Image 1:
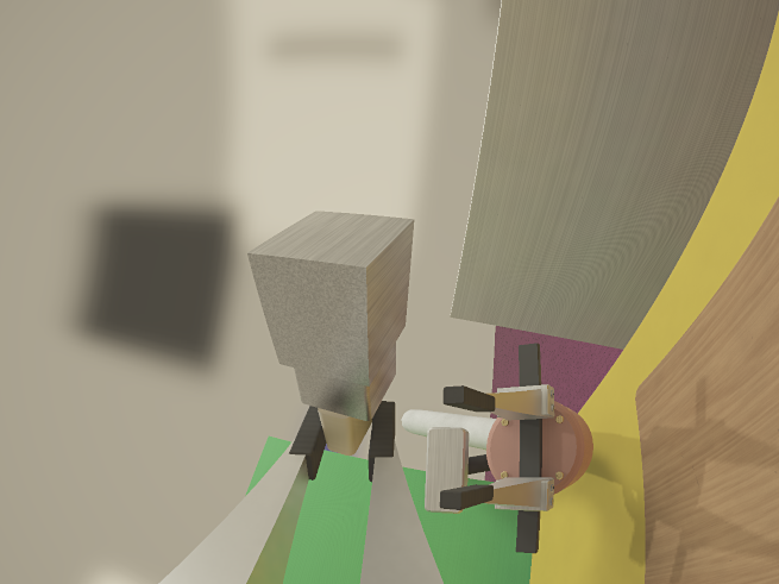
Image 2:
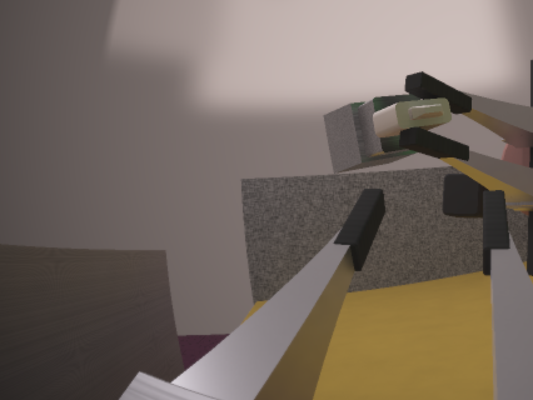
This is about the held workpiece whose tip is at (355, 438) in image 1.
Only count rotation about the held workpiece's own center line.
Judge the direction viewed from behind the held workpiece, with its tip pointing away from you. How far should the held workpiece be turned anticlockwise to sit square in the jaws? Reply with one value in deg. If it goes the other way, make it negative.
18.8
